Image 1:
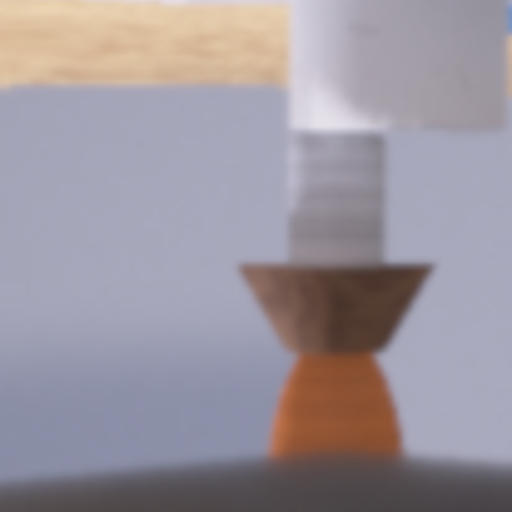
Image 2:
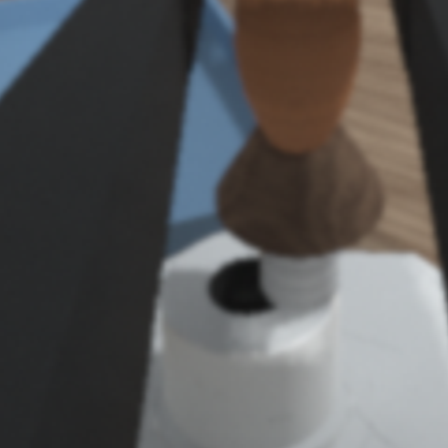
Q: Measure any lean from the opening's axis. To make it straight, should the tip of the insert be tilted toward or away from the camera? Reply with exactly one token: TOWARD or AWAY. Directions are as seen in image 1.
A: TOWARD
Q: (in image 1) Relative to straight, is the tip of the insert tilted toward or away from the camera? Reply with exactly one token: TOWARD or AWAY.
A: AWAY
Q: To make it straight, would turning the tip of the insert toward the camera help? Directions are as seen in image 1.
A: Yes
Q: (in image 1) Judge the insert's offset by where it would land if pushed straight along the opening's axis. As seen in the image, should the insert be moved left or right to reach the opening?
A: Right
